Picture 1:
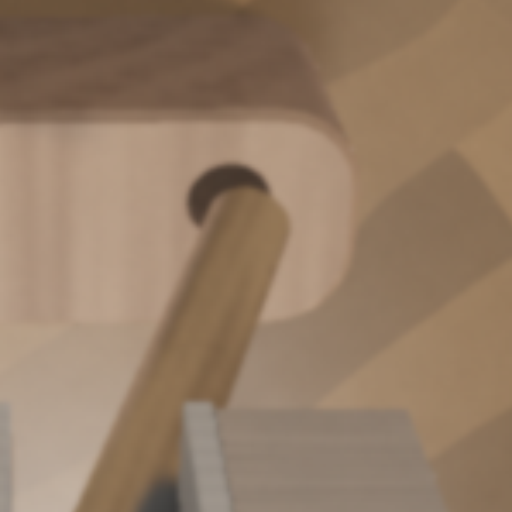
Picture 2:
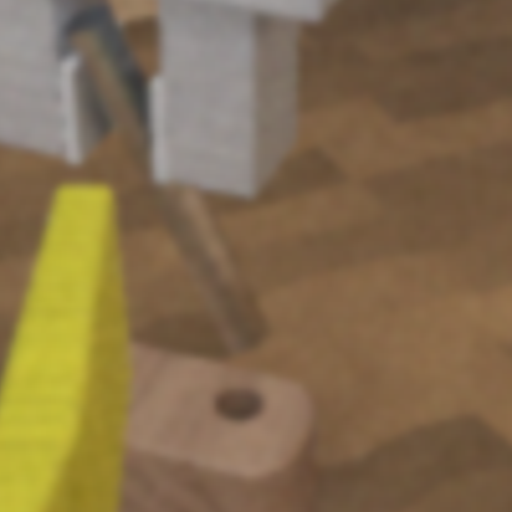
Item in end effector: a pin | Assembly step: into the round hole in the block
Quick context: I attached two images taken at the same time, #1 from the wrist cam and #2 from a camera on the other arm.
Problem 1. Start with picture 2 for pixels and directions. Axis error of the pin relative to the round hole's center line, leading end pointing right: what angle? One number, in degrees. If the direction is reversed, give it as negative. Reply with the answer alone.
20.8
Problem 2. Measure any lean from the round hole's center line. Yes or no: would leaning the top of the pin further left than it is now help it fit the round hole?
no
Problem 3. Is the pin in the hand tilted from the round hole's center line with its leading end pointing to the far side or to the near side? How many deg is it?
1.1° to the near side
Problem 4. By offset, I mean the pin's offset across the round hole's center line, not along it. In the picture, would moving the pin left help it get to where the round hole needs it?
Yes
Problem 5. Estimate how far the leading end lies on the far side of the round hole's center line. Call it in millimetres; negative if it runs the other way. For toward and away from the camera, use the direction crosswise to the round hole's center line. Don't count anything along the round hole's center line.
4
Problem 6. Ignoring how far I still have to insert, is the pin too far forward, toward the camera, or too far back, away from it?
It's too far back.
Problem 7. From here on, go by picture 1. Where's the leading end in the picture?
(249, 223)
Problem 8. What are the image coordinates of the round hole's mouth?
(228, 201)
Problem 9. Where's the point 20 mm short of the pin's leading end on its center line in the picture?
(195, 356)
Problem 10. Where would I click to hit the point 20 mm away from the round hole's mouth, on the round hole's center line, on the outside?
(254, 305)
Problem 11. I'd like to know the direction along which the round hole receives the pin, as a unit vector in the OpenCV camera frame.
[0.00, -0.48, 0.88]
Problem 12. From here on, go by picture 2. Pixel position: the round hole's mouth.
(239, 404)
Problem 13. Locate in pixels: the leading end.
(248, 336)
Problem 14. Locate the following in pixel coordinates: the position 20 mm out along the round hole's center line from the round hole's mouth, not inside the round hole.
(237, 312)
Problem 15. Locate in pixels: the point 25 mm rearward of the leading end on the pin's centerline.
(190, 220)
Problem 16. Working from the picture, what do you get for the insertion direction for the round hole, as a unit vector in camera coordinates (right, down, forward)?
[-0.01, 0.76, 0.65]
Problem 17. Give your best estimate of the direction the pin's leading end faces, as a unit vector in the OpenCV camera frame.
[0.34, 0.72, 0.61]
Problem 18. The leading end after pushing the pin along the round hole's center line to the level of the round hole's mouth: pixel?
(249, 390)
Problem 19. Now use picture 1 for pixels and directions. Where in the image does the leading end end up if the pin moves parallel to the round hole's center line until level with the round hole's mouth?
(234, 165)
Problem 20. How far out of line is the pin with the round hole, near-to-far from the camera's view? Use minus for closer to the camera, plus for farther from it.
-4 mm
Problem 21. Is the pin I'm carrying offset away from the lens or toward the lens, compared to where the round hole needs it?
It's offset toward the lens.
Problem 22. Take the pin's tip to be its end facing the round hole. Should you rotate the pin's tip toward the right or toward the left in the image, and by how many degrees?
Toward the left, 20.8°
